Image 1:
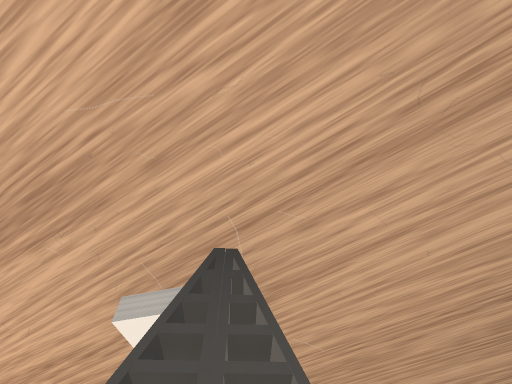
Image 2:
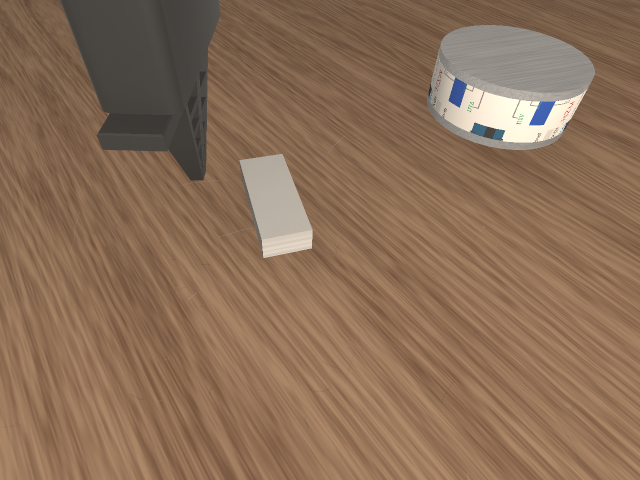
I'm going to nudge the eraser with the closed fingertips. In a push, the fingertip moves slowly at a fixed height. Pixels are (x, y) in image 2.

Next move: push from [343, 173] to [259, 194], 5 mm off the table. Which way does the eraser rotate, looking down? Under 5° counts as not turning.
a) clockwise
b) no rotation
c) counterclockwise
c
